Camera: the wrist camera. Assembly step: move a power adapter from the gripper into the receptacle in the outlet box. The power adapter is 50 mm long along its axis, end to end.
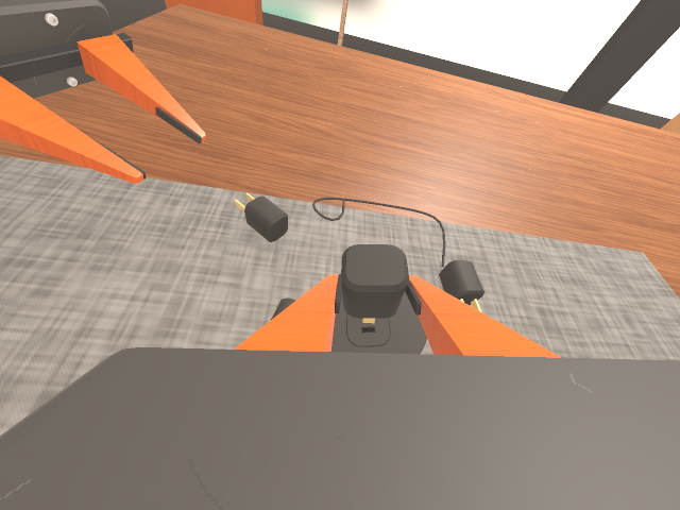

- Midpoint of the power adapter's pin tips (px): (368, 311)
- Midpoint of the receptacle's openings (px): (367, 319)
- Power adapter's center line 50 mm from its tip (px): (374, 264)
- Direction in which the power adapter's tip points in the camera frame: [0.04, 0.57, 0.82]
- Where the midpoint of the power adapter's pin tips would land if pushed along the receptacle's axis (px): (367, 318)
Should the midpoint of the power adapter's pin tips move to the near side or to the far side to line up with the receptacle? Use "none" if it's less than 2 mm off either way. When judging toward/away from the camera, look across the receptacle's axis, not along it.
none
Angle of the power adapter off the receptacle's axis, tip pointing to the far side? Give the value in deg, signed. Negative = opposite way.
0
